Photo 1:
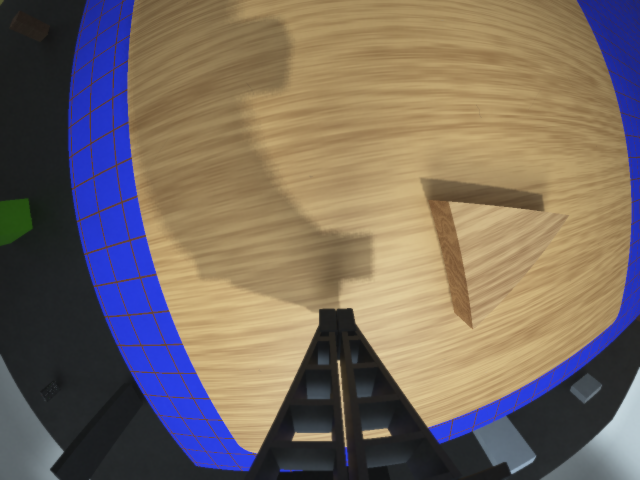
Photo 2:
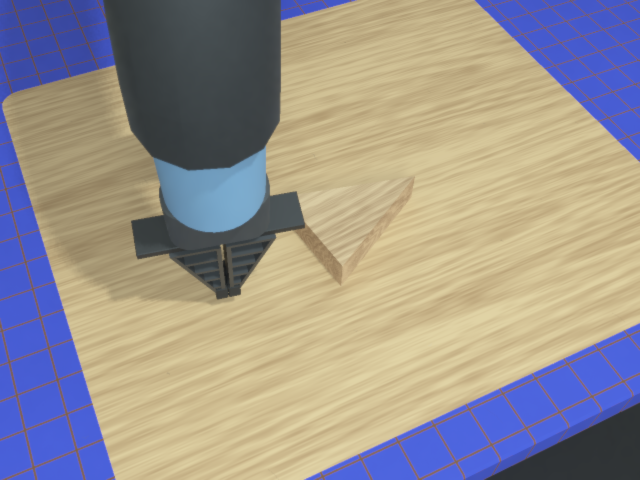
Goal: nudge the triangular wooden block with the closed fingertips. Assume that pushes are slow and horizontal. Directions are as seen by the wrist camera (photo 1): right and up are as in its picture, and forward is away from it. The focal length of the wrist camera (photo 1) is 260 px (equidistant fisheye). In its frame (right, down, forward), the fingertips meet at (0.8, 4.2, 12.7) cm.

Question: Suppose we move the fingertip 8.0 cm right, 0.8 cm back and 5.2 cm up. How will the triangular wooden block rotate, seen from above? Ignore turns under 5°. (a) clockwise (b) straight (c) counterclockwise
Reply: a

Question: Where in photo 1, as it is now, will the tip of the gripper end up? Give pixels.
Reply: (485, 222)

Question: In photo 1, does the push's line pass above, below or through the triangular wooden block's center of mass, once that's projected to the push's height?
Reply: Above it

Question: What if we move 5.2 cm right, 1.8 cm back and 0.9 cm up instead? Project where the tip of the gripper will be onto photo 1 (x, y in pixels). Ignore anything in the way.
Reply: (448, 312)

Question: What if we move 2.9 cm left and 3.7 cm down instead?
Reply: (281, 385)

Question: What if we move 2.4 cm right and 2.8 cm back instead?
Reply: (395, 342)

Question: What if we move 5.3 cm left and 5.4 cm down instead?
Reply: (241, 404)

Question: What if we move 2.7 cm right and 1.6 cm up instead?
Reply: (389, 292)
